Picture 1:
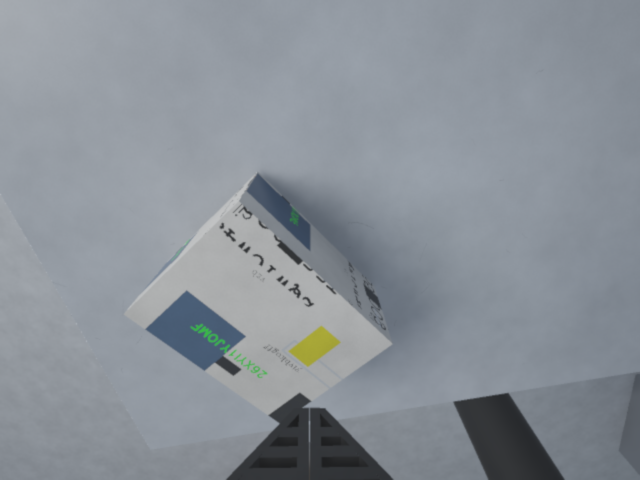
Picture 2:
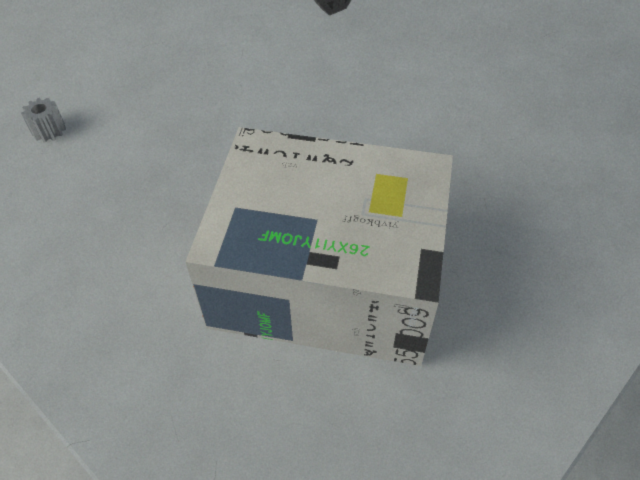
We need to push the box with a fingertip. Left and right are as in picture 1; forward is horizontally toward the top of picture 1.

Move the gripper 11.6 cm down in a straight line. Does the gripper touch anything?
Yes
